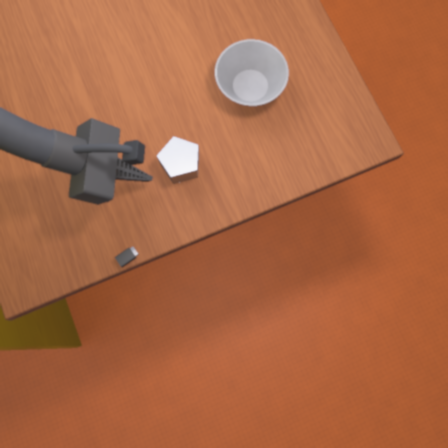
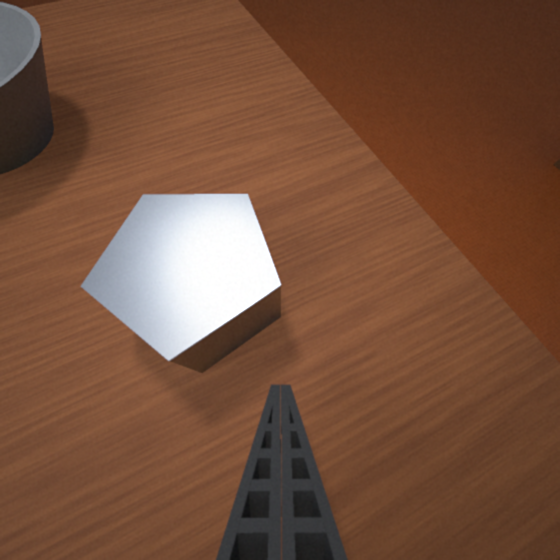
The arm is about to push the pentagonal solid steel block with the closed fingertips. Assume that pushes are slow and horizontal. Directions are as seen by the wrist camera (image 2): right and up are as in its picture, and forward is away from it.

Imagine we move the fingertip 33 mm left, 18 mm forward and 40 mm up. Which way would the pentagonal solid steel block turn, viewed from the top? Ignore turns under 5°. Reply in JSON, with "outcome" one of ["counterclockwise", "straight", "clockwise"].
{"outcome": "straight"}
